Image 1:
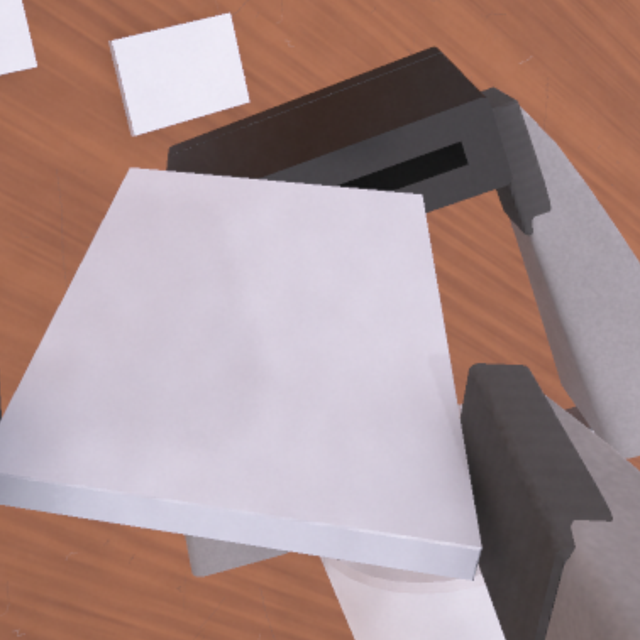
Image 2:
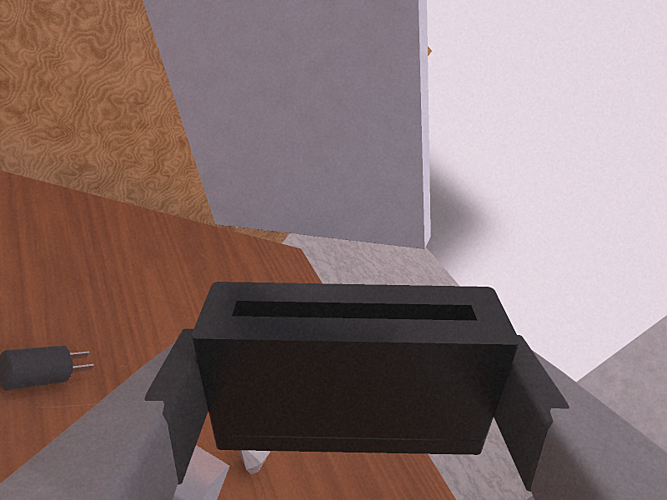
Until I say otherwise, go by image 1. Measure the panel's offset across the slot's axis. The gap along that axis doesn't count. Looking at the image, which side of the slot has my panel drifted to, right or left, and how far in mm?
Left, 10 mm
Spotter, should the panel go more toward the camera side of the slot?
No
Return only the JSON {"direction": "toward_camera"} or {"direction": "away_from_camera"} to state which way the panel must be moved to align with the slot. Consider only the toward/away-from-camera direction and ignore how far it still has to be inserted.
{"direction": "away_from_camera"}
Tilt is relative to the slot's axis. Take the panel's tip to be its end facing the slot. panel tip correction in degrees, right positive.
-9
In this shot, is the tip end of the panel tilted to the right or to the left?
It's tilted to the right.
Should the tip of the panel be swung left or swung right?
It should be swung left.
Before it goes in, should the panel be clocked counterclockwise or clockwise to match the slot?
counterclockwise
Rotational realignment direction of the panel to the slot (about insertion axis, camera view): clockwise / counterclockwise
counterclockwise
